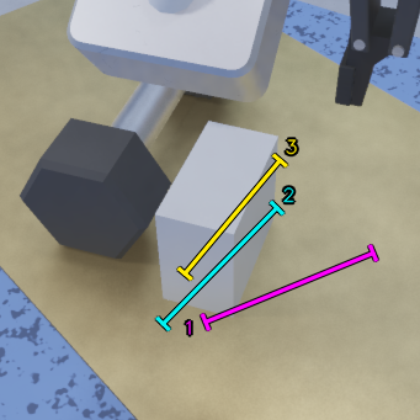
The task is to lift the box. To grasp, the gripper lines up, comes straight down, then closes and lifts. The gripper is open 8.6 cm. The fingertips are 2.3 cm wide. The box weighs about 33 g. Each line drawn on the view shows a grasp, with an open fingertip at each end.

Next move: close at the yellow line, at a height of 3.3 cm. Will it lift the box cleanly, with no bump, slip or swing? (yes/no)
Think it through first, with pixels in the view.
Open fingertips: [184, 273] and [279, 160]
Way in: clear.
The fingers overlap it by 2.4 cm from their tips.
Width at the pads: 7.0 cm
Once gripped, the pads press on it about 5° from head-on.
Weight: about 33 g
Center of mass: [220, 217], 0.8 cm horizontally from the middle of where it's gripped
The pads can hold that.
Answer: yes
